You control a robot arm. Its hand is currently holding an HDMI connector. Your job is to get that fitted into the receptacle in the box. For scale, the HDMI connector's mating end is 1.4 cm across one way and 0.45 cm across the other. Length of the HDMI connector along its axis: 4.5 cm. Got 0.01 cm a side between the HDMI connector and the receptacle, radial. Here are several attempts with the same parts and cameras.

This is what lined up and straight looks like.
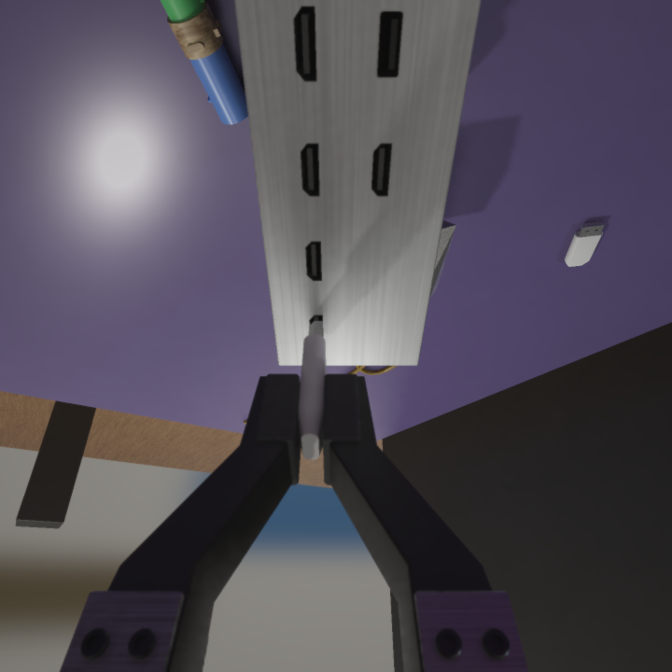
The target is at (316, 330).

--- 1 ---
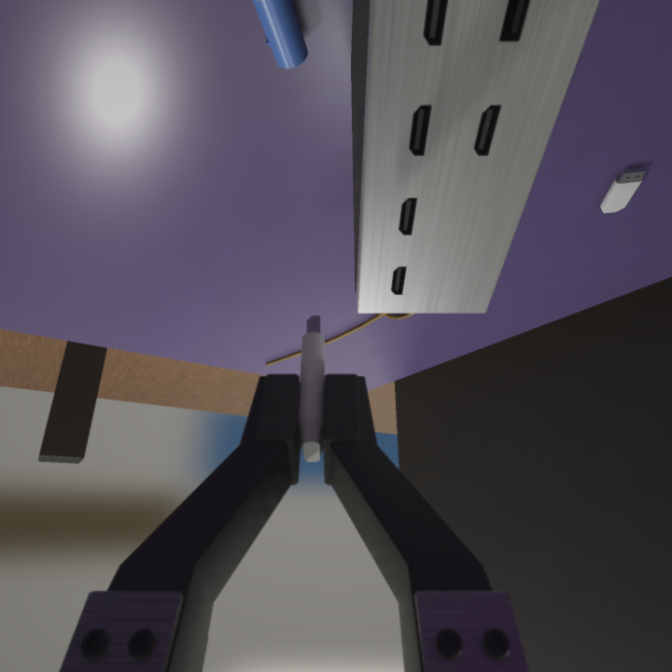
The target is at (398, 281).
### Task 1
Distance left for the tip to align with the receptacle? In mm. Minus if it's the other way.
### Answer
-31
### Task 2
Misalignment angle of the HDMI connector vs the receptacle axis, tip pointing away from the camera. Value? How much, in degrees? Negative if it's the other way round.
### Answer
-0.2
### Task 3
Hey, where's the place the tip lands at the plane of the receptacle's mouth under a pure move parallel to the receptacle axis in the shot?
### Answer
(316, 279)
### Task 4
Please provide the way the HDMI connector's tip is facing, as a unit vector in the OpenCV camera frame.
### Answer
[-0.02, -0.75, 0.66]

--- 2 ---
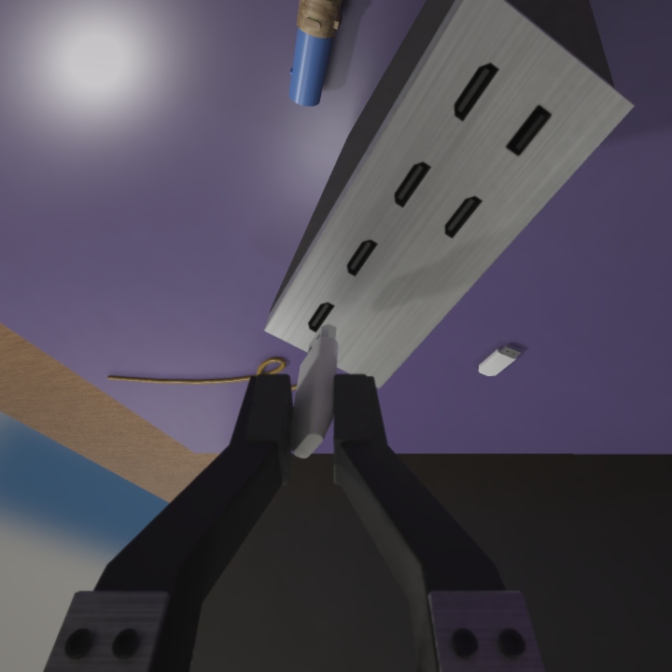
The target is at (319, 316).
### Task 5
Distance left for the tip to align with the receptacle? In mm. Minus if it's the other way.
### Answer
2
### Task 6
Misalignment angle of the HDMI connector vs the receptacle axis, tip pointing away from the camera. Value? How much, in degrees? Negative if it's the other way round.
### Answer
-3.8
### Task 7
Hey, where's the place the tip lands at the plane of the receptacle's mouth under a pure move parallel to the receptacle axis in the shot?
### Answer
(324, 319)
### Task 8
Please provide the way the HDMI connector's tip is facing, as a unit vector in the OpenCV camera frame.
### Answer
[0.05, -0.64, 0.76]
